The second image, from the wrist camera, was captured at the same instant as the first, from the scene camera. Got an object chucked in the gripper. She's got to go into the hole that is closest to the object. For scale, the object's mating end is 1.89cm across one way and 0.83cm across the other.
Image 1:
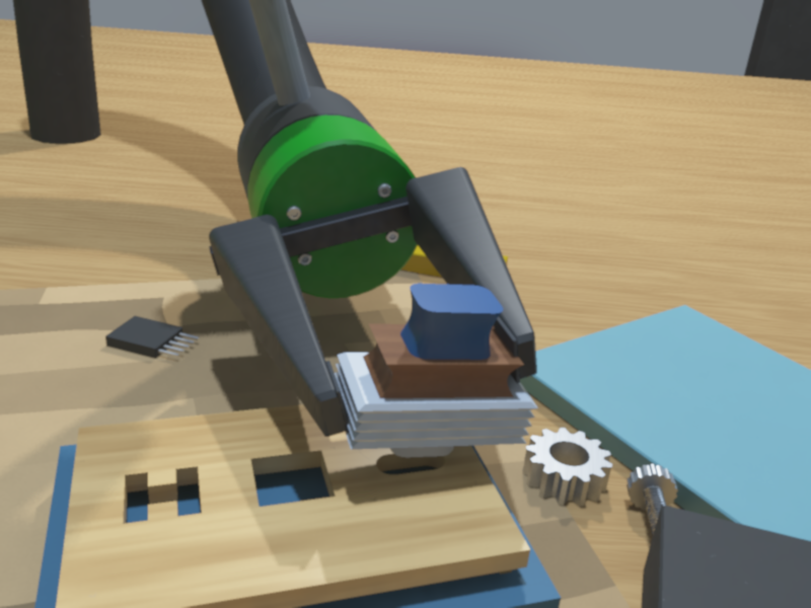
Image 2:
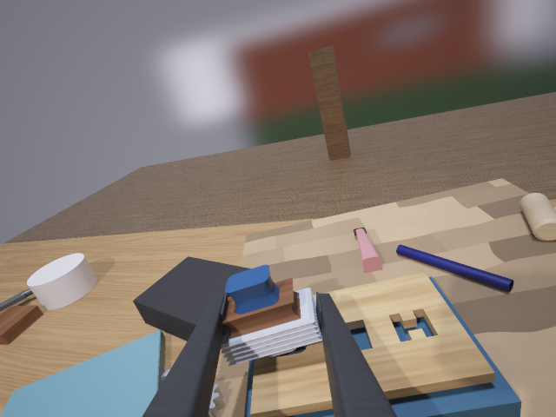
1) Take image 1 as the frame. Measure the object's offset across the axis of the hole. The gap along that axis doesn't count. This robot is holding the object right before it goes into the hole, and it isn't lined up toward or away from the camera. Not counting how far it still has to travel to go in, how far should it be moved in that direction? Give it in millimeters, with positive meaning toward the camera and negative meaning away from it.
+3.0 mm
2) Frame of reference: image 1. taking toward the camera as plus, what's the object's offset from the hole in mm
-3.0 mm
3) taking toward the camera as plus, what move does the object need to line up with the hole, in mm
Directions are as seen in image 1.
+3.0 mm
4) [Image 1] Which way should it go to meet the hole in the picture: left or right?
Left
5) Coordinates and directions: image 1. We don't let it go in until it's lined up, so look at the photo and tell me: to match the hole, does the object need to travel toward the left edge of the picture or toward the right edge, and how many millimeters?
Toward the left edge, 2.3 mm
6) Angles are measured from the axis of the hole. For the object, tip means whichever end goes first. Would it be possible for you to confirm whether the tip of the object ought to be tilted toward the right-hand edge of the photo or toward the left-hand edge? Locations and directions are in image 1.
It ought to be tilted toward the right-hand edge.
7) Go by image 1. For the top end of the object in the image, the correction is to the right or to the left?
left
